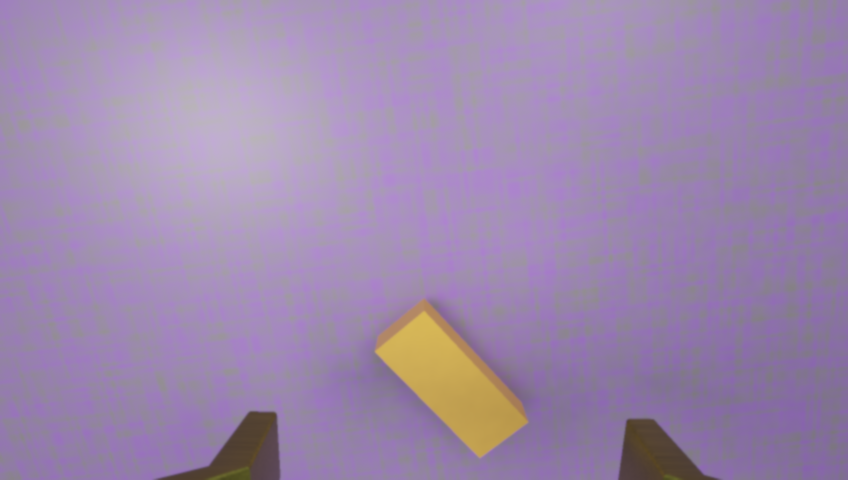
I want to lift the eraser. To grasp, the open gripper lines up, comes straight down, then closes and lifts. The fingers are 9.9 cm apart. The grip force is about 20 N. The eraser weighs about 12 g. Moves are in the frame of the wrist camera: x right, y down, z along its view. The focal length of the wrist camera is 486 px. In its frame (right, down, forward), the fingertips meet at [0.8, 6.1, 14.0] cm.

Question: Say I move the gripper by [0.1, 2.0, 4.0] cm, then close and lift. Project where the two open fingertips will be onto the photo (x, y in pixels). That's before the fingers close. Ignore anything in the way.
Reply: [313, 455] and [580, 459]

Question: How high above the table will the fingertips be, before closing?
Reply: 0.9 cm

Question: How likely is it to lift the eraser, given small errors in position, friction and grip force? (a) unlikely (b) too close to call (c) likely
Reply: a

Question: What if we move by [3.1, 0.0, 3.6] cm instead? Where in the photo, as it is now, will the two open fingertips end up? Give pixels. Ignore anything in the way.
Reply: [394, 404] and [667, 409]
